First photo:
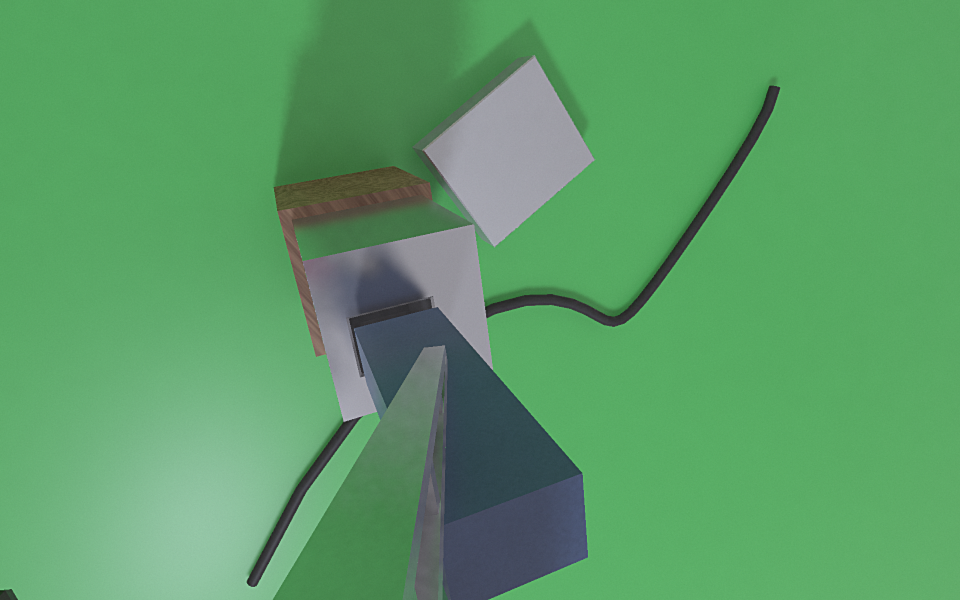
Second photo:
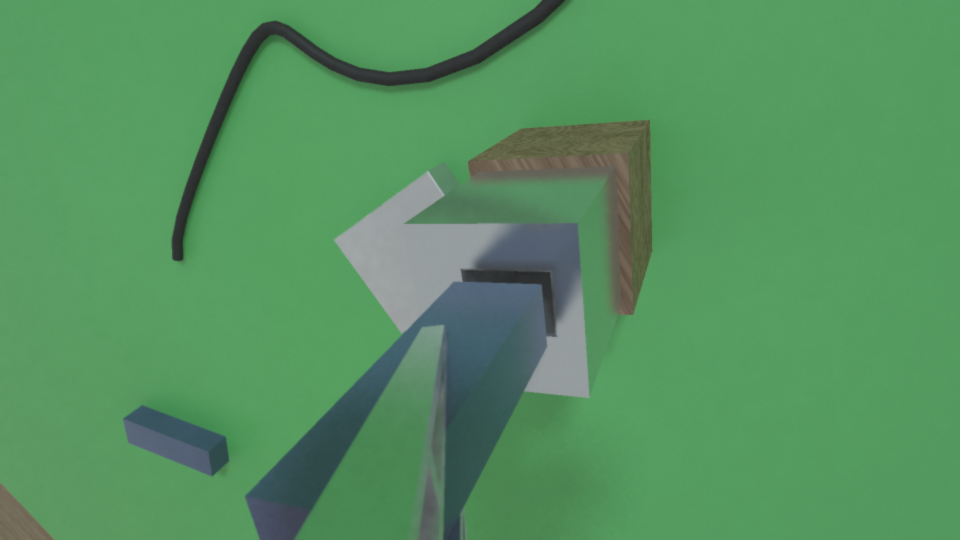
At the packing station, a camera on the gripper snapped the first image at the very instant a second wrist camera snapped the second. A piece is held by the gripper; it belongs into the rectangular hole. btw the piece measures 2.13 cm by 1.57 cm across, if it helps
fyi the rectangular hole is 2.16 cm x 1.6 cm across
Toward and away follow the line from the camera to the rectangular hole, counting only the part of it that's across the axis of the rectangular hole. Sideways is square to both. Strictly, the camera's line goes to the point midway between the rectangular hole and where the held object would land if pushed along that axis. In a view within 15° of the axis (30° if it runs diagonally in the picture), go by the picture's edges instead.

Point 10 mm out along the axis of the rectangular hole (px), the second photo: (495, 321)
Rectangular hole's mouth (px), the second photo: (508, 302)
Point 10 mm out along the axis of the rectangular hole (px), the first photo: (405, 351)
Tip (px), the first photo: (402, 345)
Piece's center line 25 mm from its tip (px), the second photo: (459, 370)
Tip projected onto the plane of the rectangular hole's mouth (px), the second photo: (508, 302)
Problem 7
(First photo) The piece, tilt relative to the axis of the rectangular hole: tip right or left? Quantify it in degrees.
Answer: 0.0 deg
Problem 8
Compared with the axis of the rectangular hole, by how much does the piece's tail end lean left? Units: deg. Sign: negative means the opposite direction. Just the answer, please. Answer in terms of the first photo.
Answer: 0.0
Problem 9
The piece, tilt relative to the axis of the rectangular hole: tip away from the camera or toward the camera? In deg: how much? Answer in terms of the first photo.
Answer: 0.0 deg
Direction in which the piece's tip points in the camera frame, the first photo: [-0.35, -0.31, 0.88]
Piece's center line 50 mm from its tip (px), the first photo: (467, 457)
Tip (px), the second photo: (500, 313)
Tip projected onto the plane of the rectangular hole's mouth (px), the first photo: (396, 336)
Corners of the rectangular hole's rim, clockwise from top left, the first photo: (349, 319), (431, 298), (440, 352), (362, 374)
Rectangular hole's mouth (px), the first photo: (396, 336)
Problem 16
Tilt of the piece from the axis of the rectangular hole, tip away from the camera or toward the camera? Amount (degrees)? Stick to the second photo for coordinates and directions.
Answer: 0.0 deg
